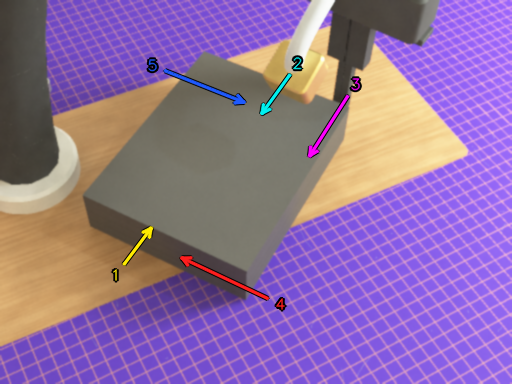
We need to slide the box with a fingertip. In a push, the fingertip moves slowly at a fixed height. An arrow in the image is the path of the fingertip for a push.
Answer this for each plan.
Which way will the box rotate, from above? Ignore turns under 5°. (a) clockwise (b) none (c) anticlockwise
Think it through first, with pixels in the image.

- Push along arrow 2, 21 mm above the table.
Center of mass: (223, 165)
Path: (289, 74) to (262, 113)
Looking along the push, its line passes 1 mm left of the center of mass.
That leaves almost no lever to turn it.
Answer: b
